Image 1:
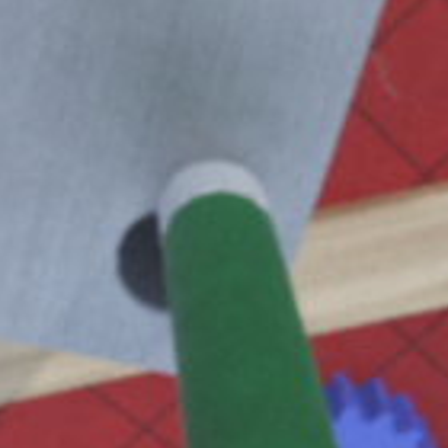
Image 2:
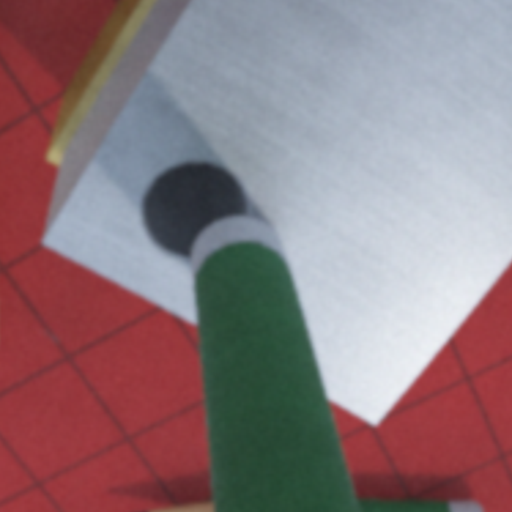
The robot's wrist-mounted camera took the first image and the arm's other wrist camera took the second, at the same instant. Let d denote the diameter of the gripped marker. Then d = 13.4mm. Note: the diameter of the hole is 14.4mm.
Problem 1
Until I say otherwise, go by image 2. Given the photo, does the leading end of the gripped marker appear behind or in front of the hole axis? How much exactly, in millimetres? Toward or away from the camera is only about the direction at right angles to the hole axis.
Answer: 8 mm behind

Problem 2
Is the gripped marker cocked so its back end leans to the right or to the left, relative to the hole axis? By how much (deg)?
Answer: 0°

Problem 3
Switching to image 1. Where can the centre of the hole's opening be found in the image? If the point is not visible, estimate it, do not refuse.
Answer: [173, 262]

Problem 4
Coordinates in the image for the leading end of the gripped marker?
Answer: [212, 208]

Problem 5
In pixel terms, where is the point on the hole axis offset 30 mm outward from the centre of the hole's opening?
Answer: [189, 393]

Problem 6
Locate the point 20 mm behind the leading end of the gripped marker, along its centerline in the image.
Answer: [228, 284]

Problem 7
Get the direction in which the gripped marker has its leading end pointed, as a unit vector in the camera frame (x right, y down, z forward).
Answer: [0.04, -0.59, 0.81]

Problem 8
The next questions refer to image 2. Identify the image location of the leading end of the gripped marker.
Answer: [238, 257]

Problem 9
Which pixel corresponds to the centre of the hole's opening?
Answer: [196, 212]

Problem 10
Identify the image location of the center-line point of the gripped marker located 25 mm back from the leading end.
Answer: [254, 341]

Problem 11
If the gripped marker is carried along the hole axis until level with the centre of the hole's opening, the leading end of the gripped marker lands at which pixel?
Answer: [237, 257]

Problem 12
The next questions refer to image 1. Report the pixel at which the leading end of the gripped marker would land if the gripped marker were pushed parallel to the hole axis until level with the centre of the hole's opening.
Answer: [212, 207]

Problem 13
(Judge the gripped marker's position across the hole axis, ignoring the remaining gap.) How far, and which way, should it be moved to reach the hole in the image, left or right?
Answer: 6 mm left

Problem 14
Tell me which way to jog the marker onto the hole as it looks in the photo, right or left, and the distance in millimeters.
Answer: Left, 6 millimeters
